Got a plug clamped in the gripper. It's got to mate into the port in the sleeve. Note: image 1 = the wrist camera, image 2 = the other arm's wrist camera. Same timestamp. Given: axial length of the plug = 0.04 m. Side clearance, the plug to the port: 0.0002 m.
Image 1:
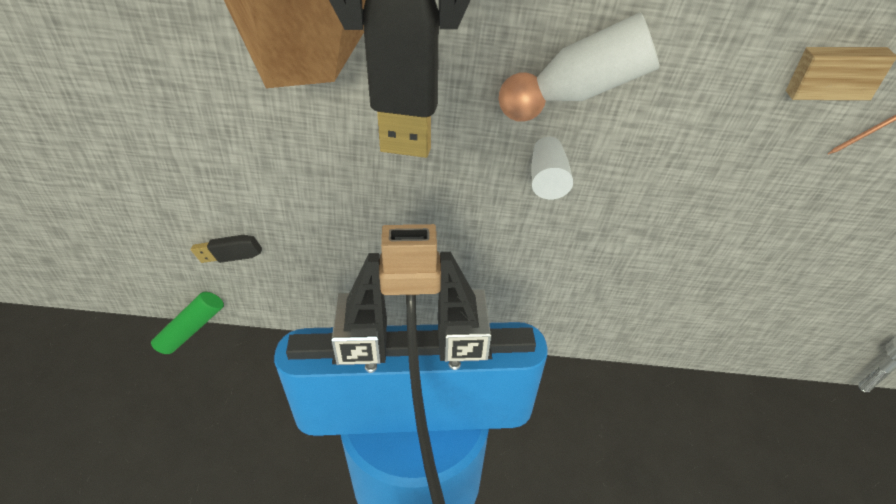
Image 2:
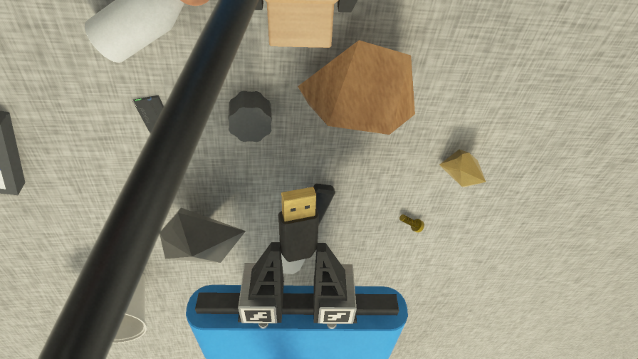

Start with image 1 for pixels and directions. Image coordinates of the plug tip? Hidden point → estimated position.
[405, 150]

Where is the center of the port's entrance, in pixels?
[409, 234]

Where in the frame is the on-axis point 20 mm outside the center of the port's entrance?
[407, 187]

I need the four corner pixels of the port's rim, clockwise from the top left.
[390, 230], [427, 229], [427, 239], [390, 240]

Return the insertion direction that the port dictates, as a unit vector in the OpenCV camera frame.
[-0.03, 0.71, 0.71]

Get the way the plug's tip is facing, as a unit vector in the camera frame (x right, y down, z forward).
[-0.03, 0.71, 0.71]

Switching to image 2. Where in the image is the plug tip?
[298, 193]

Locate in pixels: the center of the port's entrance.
[300, 38]

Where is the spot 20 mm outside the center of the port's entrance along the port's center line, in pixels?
[300, 94]

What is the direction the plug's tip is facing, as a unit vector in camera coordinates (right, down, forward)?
[0.04, -0.69, -0.72]

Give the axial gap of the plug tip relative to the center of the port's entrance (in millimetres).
48.1 mm

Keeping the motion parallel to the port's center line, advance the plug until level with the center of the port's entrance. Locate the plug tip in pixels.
[299, 74]

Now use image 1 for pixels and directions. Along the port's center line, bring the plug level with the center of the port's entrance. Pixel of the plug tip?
[410, 280]

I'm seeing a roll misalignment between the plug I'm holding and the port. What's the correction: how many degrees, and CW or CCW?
14° CCW

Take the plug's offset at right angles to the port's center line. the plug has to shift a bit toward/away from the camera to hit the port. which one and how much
away, 20.6 mm

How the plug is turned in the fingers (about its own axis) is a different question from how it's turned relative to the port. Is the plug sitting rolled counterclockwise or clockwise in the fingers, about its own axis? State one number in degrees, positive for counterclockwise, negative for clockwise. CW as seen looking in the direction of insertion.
-15
